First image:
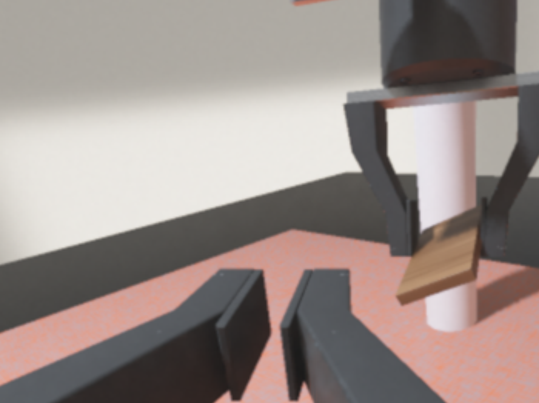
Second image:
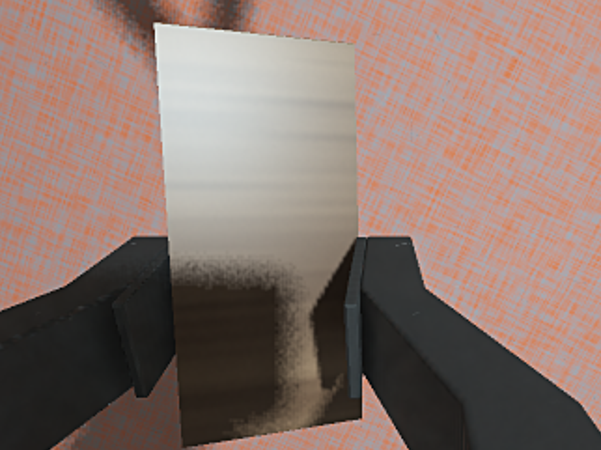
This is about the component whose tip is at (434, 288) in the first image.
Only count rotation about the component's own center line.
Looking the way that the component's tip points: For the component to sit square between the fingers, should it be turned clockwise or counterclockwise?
Counterclockwise
